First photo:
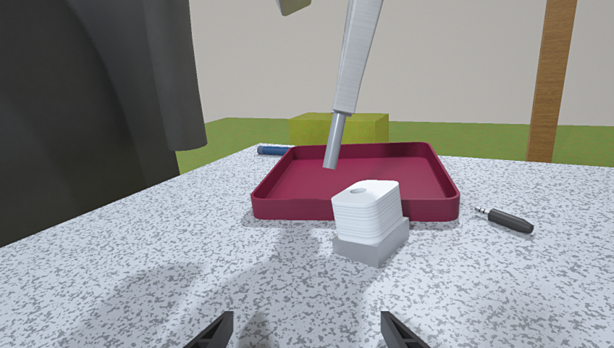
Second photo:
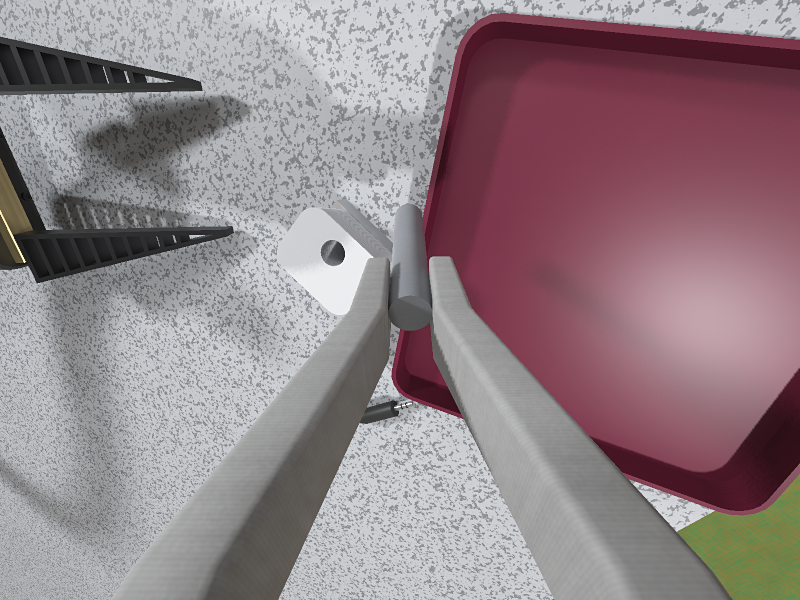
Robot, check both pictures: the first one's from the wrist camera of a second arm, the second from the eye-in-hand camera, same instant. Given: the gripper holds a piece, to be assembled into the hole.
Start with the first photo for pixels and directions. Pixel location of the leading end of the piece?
(329, 168)
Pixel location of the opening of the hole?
(358, 190)
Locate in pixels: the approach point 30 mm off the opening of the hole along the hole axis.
(351, 148)
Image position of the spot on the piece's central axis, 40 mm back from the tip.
(339, 118)
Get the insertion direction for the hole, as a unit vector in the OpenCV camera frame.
[0.19, 0.95, 0.24]
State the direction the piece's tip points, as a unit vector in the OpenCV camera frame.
[-0.19, 0.98, 0.04]
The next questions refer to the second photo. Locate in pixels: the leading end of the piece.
(408, 217)
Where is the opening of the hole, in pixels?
(332, 253)
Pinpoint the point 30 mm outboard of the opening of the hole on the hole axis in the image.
(299, 260)
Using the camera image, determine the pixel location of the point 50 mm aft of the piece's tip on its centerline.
(409, 289)
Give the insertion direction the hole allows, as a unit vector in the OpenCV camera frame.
[0.22, -0.23, 0.95]
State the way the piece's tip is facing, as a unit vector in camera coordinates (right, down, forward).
[0.02, -0.59, 0.81]
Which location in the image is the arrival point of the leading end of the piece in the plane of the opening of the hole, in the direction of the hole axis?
(413, 217)
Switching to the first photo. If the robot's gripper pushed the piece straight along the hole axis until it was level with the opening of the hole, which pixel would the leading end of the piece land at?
(331, 181)
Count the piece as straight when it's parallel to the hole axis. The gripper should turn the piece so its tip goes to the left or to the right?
So the tip goes to the right.
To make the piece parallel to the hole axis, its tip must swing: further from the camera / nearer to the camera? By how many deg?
Further, 14°
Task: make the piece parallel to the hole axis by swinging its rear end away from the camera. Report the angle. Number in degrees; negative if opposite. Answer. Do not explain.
-14
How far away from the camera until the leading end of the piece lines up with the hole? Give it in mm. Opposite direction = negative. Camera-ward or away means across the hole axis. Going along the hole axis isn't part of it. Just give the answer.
-35.3
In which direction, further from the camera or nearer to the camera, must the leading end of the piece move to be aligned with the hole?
Nearer
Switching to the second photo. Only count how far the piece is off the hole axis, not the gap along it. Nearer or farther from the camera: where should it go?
farther
